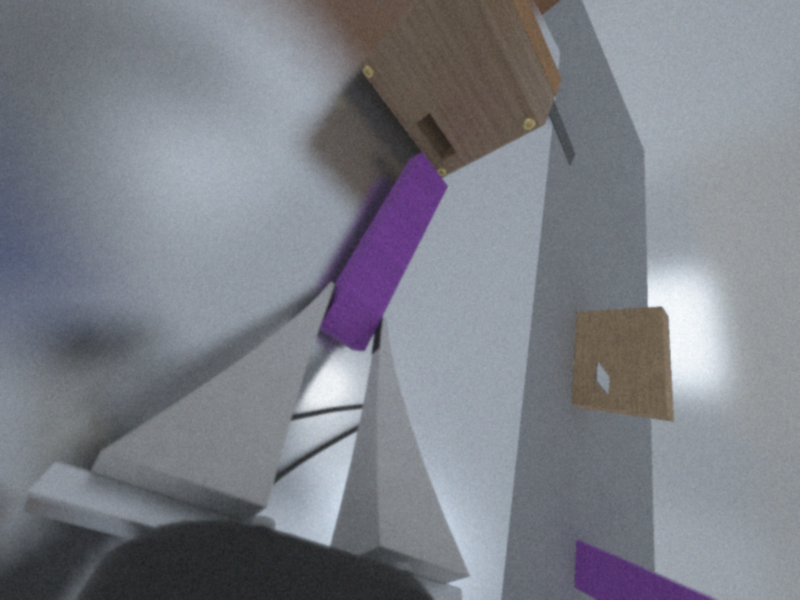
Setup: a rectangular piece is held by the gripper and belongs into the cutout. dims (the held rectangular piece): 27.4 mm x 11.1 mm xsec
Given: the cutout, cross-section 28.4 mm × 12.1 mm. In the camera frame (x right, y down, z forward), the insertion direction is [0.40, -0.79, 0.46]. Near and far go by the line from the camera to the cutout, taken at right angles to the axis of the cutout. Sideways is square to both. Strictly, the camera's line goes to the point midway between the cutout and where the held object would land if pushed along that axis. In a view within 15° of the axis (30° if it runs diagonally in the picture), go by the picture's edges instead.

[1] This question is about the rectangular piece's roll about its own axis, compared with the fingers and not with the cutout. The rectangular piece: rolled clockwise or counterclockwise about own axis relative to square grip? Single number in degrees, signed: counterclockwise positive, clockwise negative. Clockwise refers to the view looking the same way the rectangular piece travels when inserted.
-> -12
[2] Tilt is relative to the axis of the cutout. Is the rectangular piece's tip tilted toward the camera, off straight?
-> Yes.
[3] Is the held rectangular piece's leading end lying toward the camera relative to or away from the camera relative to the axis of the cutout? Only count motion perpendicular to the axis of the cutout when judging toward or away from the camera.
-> Away
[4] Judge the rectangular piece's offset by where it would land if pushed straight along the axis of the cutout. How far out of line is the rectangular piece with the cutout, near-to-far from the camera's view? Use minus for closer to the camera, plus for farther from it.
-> +11.0 mm
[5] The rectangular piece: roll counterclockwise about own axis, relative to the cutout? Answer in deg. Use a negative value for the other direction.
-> -1
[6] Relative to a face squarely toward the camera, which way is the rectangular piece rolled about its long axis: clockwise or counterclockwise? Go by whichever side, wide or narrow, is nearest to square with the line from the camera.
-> Clockwise
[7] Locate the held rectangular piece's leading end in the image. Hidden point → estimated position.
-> x=430, y=171
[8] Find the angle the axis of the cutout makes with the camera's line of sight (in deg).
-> 36
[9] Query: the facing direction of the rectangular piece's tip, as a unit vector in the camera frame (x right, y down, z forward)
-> [0.41, -0.83, 0.39]
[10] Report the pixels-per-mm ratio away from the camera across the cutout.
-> 1.4
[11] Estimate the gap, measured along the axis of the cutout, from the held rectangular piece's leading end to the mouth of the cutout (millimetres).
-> 14.8
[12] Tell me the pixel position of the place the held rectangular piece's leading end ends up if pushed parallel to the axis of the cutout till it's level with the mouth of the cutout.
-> x=438, y=157
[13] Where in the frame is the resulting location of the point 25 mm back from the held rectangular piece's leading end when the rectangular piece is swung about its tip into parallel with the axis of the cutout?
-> x=415, y=197
